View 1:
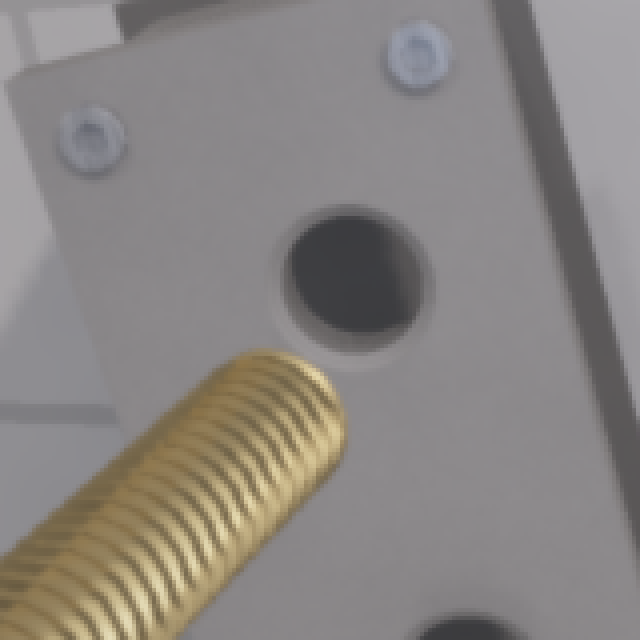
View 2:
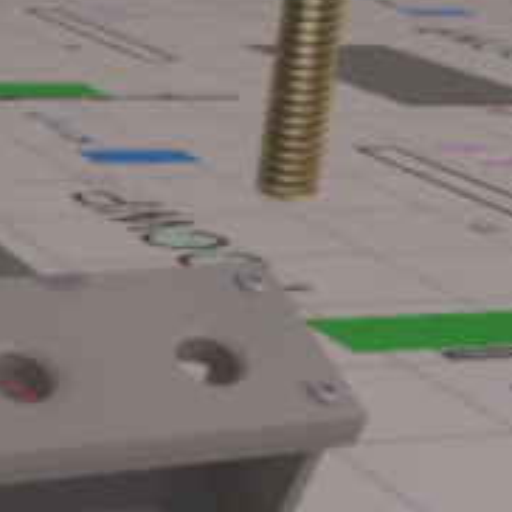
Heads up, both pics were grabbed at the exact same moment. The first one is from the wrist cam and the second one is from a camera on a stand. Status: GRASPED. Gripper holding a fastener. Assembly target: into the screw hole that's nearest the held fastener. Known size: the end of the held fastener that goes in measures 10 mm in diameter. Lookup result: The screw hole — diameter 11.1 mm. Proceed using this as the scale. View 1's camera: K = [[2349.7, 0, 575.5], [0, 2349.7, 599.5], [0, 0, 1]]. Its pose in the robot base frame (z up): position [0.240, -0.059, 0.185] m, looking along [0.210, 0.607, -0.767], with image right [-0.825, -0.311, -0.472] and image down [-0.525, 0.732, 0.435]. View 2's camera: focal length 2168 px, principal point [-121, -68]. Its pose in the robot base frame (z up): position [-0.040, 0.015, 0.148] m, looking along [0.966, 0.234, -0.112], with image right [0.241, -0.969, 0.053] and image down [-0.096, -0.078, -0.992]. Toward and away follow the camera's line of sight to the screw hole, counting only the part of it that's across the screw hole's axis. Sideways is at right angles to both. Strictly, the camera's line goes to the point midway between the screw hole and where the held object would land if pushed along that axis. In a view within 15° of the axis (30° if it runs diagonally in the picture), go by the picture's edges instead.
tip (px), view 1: [280, 417]
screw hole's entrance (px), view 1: [350, 289]
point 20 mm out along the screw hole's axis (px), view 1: [316, 362]
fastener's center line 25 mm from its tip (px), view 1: [92, 598]
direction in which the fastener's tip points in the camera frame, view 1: [0.31, -0.46, 0.83]
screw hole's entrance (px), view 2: [209, 356]
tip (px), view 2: [285, 190]
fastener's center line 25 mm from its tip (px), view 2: [308, 37]
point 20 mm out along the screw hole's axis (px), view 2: [248, 264]
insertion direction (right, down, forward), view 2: [-0.23, 0.82, 0.52]
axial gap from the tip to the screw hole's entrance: 35 mm
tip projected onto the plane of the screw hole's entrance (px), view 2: [214, 355]
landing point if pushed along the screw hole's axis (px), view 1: [347, 277]
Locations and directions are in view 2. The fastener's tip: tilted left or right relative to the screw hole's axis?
right
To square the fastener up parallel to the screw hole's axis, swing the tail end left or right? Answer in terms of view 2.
right
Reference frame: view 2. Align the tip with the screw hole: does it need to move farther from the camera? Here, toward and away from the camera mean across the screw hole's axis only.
no
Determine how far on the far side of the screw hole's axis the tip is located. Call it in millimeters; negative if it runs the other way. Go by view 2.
1
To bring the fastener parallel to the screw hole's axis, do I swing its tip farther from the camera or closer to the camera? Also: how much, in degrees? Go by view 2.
farther, 11.5°
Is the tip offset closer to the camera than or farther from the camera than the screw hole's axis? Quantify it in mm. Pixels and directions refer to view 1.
closer, 1 mm
